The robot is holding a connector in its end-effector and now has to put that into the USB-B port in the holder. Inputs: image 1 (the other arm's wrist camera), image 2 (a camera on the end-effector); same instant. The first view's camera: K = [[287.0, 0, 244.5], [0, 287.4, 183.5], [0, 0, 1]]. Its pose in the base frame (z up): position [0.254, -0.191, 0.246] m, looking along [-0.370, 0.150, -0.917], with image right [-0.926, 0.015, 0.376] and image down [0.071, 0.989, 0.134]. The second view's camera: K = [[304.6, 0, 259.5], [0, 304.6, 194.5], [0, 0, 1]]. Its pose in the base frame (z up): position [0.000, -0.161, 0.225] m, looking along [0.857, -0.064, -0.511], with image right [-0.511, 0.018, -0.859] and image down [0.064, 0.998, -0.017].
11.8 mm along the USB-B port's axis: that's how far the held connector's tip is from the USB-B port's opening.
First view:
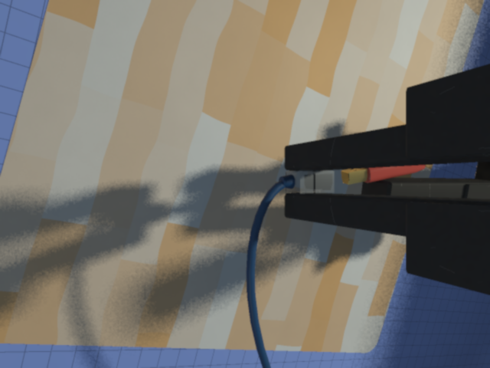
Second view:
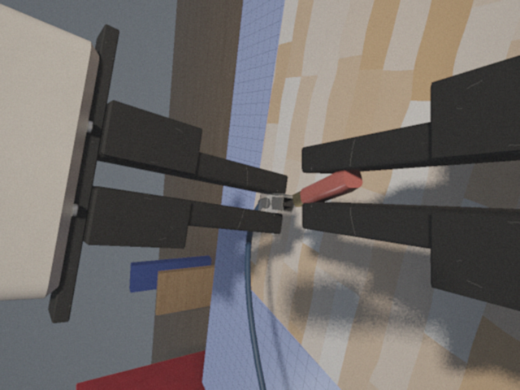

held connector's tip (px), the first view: (344, 177)
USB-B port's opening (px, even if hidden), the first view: (326, 181)
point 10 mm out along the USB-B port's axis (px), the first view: (339, 181)
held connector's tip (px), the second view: (298, 200)
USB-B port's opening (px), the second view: (288, 204)
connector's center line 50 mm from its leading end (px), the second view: (353, 178)
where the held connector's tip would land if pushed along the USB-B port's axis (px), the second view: (286, 200)
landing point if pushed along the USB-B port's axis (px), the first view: (329, 177)
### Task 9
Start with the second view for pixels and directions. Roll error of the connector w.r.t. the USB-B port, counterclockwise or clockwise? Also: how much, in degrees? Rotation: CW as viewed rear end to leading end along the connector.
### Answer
counterclockwise, 9 degrees
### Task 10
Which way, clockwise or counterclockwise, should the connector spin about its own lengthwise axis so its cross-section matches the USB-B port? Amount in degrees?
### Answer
clockwise, 9 degrees
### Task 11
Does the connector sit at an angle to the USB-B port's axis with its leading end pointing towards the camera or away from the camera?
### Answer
away
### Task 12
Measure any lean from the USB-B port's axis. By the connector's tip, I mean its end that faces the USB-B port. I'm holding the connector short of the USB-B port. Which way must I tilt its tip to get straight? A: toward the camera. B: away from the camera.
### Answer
A
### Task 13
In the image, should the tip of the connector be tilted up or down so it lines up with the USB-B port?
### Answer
up
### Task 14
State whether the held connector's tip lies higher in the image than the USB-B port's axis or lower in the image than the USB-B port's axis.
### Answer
higher
